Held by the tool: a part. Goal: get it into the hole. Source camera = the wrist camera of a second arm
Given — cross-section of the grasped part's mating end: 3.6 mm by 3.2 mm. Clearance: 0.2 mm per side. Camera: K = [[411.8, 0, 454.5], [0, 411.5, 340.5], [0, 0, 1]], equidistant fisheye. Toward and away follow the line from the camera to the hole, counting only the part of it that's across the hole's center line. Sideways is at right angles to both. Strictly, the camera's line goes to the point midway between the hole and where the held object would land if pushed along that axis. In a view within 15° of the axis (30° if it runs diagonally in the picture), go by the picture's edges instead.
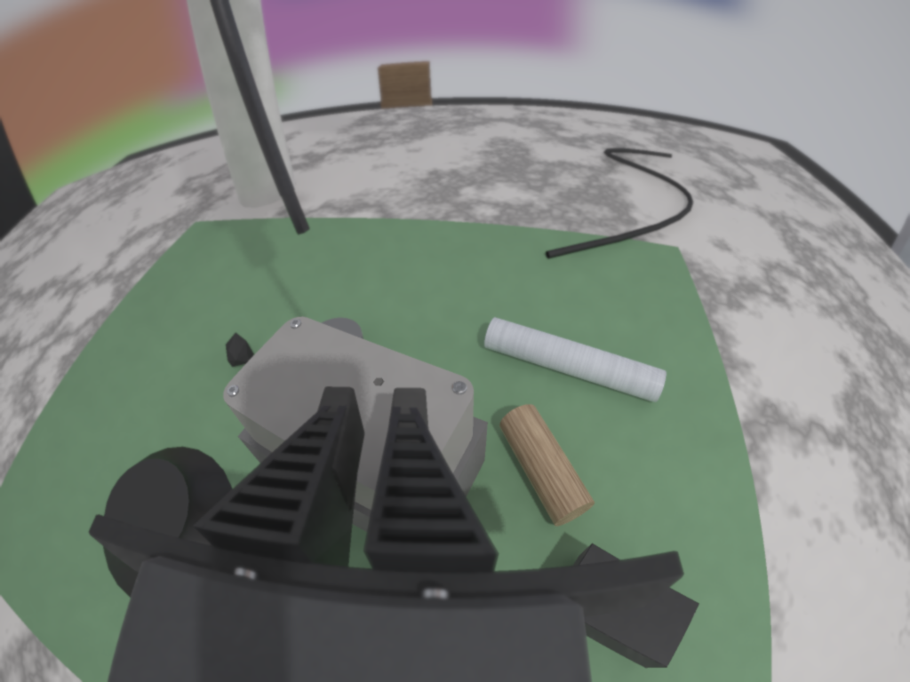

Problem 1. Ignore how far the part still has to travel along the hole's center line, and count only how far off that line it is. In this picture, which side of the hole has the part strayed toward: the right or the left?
It has strayed toward the left.

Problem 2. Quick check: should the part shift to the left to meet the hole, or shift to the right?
It should shift to the right.

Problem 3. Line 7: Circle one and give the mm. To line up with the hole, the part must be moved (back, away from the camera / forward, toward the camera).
Back, away from the camera, 7.2 mm

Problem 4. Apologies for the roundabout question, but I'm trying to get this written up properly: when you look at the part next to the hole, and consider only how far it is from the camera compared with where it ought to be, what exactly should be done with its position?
Move it farther from the camera

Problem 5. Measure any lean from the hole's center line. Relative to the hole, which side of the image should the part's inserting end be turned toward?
Left

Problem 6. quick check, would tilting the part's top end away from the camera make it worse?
yes

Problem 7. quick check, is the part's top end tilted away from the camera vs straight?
yes

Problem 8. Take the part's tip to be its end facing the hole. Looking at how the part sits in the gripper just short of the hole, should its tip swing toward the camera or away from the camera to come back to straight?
Its tip should swing 8° away from the camera.
